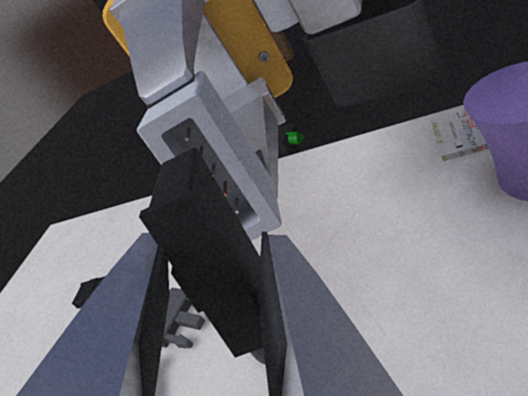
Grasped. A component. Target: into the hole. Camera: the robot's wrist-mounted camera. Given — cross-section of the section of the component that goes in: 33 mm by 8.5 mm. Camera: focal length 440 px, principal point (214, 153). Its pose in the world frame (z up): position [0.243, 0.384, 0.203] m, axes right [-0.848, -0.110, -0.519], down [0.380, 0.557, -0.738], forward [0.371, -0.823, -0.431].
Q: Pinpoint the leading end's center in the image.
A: (215, 216)
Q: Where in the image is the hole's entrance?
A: (212, 179)
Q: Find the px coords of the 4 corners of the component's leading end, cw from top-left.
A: (160, 163), (196, 145), (265, 264), (232, 278)
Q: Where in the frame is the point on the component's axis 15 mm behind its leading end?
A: (214, 259)
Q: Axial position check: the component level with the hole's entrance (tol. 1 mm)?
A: No
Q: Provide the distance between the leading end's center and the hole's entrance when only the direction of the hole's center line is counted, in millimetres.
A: 16.0
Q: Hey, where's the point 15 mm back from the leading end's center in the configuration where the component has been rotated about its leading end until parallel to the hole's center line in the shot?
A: (213, 259)
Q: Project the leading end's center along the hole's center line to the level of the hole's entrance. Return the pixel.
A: (217, 182)
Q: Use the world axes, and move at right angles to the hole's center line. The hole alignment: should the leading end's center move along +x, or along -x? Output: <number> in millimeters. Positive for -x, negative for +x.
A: -0.7
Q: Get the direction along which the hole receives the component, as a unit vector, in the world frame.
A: [0.16, -0.98, -0.11]
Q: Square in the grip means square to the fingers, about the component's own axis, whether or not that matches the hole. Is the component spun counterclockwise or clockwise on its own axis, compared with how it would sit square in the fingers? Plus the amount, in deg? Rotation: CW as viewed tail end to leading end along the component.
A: 28° counterclockwise
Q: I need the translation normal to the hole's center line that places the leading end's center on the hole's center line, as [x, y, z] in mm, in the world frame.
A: [0.7, 0.0, 1.3]
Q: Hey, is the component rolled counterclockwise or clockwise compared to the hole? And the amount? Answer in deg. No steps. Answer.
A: 4° clockwise
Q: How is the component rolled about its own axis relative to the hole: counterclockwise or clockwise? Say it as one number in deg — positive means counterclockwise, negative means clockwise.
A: -4
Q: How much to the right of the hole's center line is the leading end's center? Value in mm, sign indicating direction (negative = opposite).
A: 1.3
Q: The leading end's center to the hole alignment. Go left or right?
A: Left
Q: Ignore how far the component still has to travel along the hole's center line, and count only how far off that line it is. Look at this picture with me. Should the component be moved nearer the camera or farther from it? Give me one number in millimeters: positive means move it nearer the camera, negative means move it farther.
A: +0.7 mm
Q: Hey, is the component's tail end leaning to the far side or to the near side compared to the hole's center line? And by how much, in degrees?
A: 0°
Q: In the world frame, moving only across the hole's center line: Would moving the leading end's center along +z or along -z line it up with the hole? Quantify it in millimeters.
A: 1.3 mm +z
